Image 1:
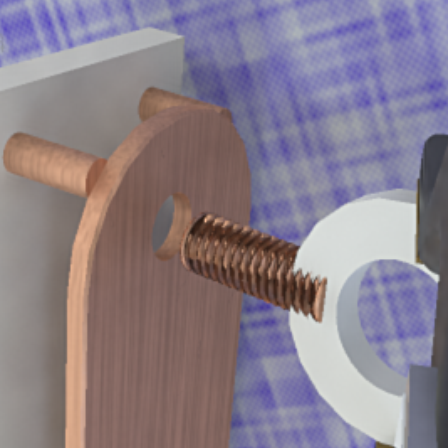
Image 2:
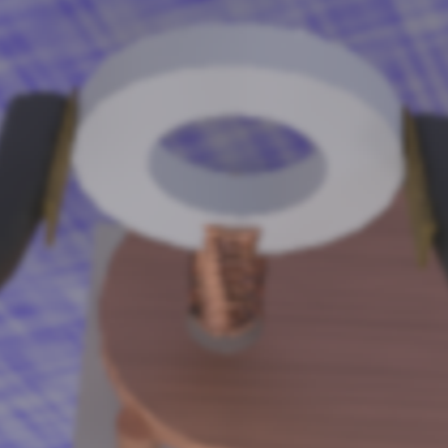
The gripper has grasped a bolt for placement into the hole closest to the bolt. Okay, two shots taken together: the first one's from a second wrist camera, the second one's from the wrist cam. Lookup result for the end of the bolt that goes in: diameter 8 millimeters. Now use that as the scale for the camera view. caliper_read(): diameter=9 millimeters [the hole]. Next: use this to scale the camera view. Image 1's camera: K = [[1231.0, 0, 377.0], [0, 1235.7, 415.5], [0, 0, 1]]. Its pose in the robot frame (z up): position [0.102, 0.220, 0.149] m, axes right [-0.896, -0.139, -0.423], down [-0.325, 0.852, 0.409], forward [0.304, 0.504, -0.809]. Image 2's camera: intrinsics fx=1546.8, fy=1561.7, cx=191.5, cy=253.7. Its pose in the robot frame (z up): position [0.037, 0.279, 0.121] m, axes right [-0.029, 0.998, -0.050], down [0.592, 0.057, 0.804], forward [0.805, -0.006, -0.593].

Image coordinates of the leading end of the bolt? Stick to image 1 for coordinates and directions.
(198, 241)

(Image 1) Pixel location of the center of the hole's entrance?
(171, 226)

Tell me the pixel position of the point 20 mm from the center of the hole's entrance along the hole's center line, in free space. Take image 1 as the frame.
(310, 272)

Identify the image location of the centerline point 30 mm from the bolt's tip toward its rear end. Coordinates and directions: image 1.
(404, 321)

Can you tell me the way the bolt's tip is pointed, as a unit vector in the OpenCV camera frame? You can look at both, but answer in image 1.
[-0.85, -0.36, 0.39]

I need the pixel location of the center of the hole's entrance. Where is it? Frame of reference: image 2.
(225, 318)

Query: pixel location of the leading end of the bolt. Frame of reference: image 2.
(225, 305)

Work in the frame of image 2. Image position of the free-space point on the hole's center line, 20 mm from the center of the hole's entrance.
(234, 207)

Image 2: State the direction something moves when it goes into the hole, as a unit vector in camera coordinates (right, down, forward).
[-0.03, 0.59, 0.81]

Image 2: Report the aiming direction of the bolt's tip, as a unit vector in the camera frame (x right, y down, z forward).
[-0.02, 0.51, 0.86]

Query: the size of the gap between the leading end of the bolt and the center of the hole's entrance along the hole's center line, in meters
0.0051 m

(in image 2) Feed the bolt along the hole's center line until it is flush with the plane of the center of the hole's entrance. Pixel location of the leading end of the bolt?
(223, 332)

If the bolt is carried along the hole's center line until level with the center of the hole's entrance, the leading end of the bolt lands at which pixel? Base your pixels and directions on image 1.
(163, 229)

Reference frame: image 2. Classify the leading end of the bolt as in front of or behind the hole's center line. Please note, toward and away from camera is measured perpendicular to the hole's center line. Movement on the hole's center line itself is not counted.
in front

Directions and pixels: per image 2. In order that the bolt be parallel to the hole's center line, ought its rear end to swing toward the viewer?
no

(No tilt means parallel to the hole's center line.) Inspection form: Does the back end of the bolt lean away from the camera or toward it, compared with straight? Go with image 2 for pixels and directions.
The back end leans 6° toward the camera.
